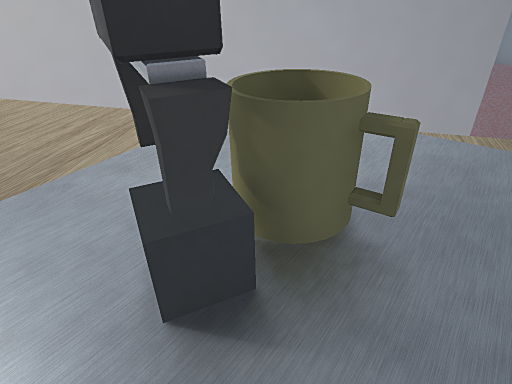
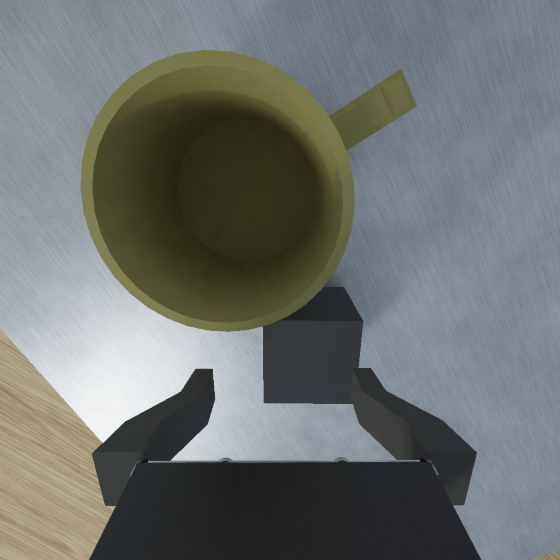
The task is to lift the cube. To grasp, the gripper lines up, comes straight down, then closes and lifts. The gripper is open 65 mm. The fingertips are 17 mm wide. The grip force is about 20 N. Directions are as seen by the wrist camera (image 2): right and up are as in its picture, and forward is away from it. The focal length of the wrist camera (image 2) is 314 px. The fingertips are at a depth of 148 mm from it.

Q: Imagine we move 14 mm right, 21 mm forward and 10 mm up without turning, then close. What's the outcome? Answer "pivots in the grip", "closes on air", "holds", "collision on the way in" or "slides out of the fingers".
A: holds

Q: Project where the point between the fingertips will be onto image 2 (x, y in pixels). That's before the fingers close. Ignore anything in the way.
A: (308, 352)

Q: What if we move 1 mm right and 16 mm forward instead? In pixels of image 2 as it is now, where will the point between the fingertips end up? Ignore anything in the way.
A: (283, 373)

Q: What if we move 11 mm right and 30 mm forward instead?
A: (302, 366)

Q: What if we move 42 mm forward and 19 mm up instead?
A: (282, 329)

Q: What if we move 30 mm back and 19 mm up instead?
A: (283, 360)
